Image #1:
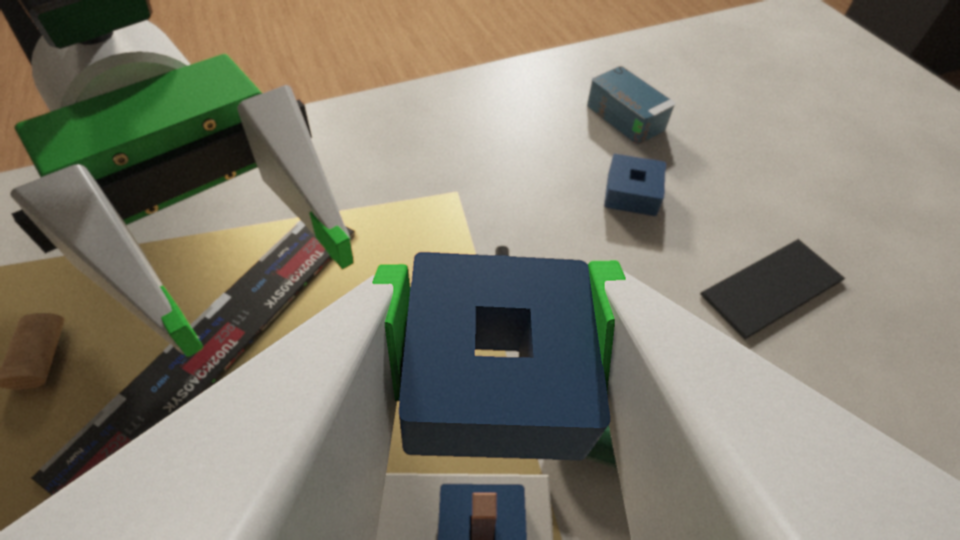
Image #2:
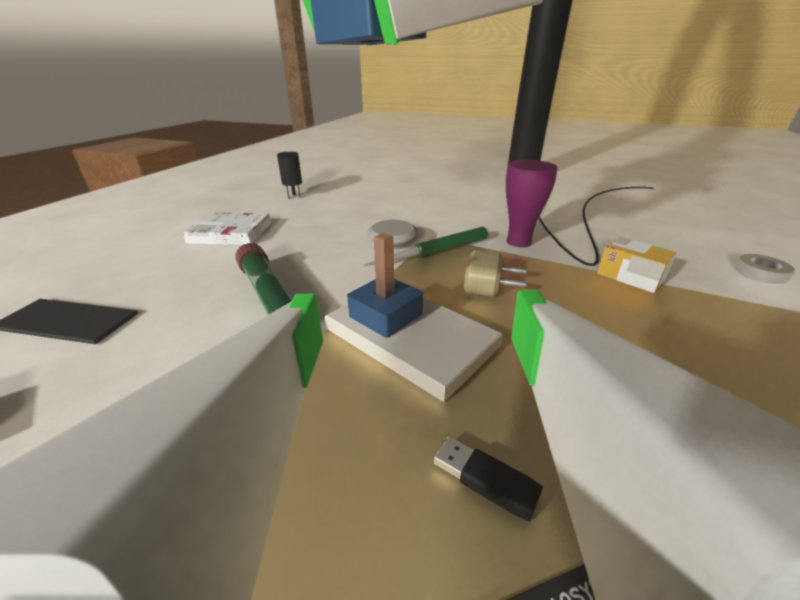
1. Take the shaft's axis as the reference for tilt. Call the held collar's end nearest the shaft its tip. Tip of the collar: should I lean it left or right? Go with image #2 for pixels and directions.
Left.

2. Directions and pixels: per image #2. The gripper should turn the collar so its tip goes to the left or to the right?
So the tip goes to the left.

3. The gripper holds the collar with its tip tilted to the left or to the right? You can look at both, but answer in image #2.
The tip is tilted to the right.

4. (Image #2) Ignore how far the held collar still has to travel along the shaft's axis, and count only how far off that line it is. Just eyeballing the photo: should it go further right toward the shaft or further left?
It should go further right.

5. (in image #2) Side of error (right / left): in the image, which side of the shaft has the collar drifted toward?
Left

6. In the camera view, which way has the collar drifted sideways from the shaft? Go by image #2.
To the left

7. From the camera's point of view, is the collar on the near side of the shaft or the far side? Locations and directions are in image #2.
The near side.

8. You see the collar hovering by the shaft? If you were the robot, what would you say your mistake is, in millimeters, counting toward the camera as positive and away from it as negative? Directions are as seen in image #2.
+2.4 mm

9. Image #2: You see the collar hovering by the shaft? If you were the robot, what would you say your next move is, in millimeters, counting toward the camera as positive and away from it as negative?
-2.4 mm

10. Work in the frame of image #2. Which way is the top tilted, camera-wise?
Away from the camera.
